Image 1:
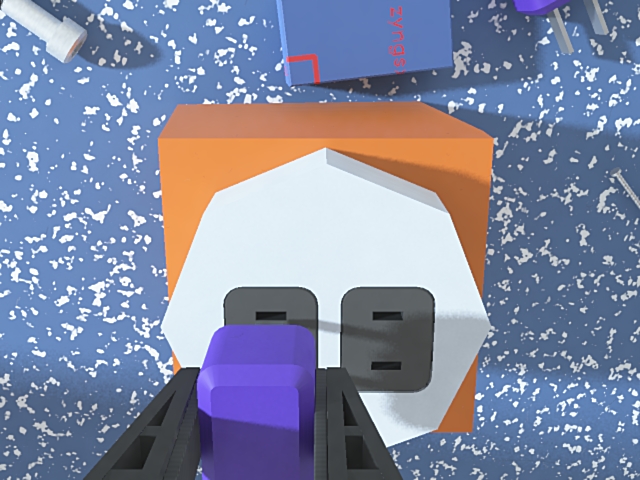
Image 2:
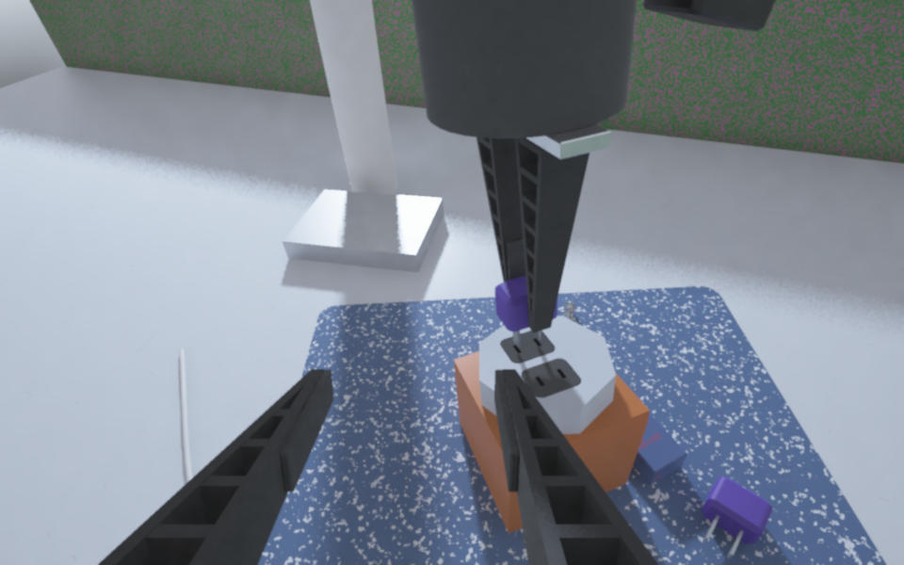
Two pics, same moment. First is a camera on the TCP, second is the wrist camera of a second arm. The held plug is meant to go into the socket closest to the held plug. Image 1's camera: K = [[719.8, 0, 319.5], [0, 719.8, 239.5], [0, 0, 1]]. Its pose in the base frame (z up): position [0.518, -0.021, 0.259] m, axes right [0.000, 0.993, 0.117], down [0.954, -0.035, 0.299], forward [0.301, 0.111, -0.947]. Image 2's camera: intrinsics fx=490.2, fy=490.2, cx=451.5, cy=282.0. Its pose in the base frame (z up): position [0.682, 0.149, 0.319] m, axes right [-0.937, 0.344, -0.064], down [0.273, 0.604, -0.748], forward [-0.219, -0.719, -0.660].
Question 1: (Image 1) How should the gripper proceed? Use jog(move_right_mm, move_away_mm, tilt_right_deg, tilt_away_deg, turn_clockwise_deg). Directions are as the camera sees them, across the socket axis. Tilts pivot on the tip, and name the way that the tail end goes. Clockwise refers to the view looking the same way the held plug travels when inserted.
jog(0.0, -0.1, 0, 0, 0)

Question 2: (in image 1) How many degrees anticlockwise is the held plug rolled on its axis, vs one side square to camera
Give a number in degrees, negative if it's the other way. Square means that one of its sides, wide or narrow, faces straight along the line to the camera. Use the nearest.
9
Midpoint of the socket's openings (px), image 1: x=271, y=341
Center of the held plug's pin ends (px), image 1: x=270, y=349
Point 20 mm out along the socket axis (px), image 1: x=265, y=383
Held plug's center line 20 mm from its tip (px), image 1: x=263, y=393
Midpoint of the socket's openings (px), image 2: x=527, y=345
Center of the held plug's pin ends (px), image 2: x=527, y=340
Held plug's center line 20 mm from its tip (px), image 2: x=526, y=313
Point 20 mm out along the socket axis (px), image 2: x=526, y=318
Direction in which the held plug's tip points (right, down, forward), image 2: [0.10, 0.81, 0.57]
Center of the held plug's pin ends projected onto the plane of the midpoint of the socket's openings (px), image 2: x=527, y=345
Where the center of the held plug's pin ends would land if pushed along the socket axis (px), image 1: x=271, y=341
